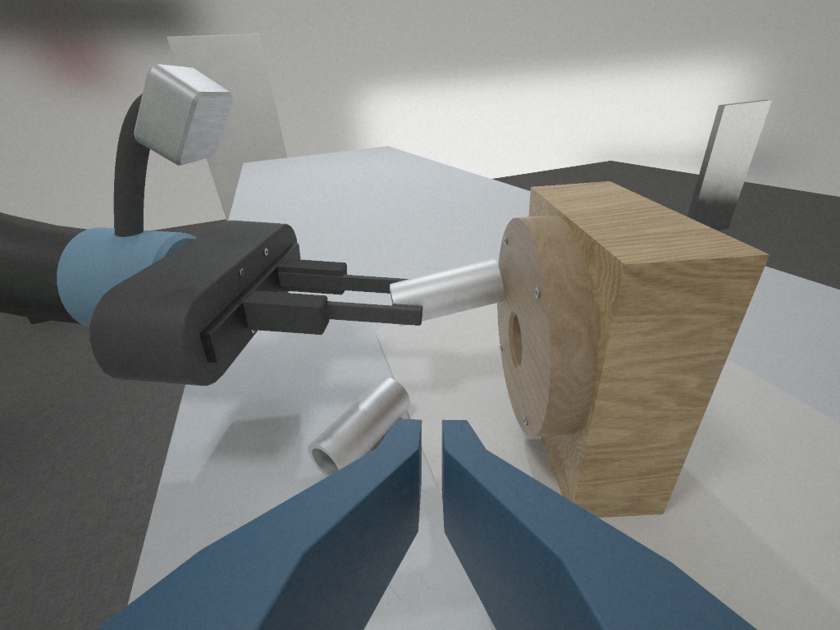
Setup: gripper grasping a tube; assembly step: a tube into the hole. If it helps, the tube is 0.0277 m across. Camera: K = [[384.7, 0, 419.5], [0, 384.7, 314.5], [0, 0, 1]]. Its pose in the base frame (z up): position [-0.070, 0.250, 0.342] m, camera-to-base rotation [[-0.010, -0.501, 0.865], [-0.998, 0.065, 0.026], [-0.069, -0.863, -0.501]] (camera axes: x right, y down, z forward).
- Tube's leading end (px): (497, 280)
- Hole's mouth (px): (514, 340)
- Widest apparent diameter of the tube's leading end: 44 px
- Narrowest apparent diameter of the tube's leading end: 8 px
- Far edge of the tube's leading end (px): (494, 281)
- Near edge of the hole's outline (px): (520, 341)
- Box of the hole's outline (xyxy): [509, 314, 521, 365]
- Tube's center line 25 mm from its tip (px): (458, 289)
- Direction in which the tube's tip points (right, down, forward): [0.97, -0.24, -0.03]
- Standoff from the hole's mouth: 2.6 mm
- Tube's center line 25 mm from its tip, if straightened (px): (457, 282)
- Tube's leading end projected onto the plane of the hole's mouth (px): (501, 279)
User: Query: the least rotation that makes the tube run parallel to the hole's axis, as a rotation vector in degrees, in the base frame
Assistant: [9, 0, -5]
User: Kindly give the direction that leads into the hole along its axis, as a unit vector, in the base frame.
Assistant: [0.00, -1.00, 0.00]
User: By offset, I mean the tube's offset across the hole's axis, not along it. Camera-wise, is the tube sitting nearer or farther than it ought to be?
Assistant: farther
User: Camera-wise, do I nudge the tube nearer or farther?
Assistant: nearer
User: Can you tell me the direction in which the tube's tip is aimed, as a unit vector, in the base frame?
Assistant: [0.08, -0.98, 0.16]
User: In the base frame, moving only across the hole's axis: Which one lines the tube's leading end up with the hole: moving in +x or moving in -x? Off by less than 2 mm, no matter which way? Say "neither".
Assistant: -x
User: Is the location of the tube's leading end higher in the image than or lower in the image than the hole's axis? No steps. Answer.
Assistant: Higher
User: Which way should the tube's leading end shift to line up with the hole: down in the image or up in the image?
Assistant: Down
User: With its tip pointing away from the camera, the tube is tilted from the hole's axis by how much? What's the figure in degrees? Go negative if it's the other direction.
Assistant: 0
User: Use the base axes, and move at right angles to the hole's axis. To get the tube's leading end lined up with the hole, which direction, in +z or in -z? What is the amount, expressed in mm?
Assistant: -z, 18.0 mm
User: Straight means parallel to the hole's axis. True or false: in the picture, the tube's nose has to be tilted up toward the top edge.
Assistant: False
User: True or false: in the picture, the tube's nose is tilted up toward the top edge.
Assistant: True
